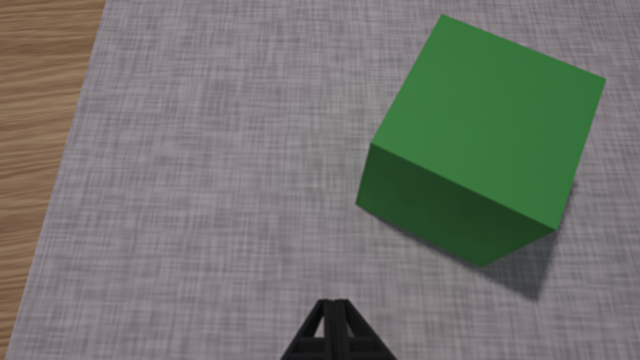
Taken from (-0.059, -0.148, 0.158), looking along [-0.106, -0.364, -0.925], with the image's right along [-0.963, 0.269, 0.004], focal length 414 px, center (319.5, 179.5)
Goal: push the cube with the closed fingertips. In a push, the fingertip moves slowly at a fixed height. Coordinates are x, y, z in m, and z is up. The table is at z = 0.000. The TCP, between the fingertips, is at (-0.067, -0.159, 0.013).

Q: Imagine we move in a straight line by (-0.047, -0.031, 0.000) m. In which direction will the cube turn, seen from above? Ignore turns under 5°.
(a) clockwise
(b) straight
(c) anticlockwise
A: b
